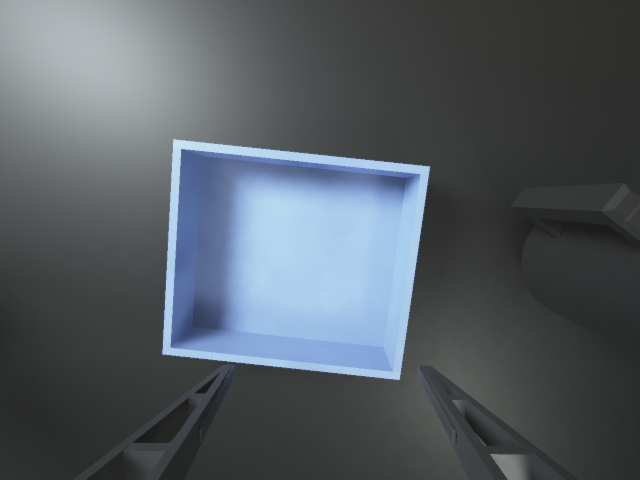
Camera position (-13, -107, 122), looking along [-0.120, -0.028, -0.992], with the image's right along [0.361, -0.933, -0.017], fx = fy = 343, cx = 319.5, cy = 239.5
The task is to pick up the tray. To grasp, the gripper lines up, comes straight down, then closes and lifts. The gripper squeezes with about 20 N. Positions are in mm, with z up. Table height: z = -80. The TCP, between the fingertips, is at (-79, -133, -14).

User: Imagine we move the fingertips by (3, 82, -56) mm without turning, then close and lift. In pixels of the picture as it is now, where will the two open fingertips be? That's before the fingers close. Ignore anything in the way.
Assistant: (128, 266) and (260, 266)

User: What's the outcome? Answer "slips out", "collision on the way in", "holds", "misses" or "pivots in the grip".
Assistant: holds

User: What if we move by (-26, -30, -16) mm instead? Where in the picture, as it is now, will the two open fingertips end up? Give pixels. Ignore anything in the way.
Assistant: (284, 422) and (444, 423)

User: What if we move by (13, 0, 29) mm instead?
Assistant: (226, 377) and (456, 379)
